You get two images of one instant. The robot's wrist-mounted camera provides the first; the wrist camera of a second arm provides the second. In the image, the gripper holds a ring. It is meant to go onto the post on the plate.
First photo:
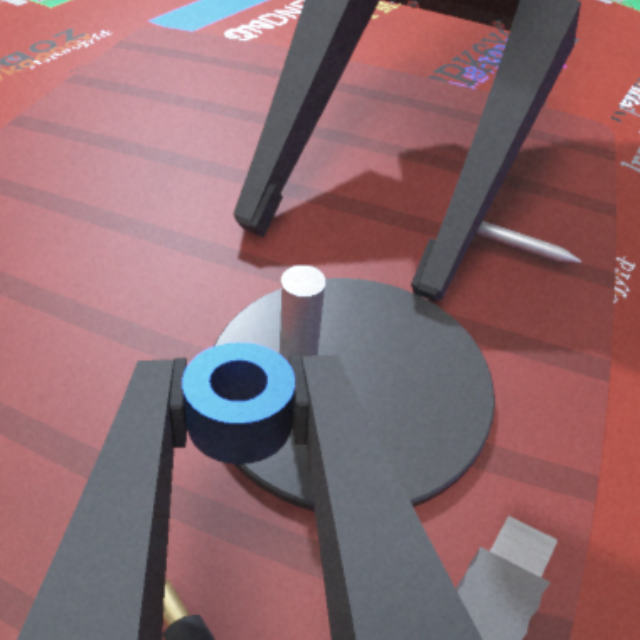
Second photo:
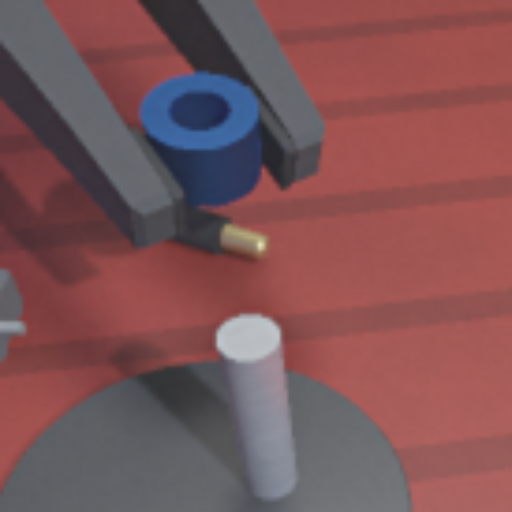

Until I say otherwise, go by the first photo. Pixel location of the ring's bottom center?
(239, 424)

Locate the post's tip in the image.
(303, 280)

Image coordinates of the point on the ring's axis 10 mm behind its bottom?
(238, 385)

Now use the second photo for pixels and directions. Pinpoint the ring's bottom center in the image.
(207, 170)

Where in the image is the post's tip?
(248, 337)

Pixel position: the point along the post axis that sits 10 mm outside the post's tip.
(239, 283)

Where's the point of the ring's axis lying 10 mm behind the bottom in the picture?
(200, 118)

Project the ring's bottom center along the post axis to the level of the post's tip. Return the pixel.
(208, 176)

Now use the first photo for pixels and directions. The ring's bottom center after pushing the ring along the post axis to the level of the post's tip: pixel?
(239, 427)

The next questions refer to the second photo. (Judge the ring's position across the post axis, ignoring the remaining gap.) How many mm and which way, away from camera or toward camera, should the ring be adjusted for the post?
40.2 mm toward the camera.

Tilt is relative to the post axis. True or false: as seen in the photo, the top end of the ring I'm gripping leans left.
False

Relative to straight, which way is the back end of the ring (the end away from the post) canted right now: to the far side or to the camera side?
Camera side

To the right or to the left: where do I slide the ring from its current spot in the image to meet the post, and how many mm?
To the right, 1.9 mm

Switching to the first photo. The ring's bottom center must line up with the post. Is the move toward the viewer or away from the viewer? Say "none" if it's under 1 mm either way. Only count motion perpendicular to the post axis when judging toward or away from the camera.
Away

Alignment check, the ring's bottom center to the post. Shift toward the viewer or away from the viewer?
Away

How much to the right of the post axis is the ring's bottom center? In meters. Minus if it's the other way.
-0.0115

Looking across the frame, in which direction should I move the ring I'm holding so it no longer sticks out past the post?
To the right.
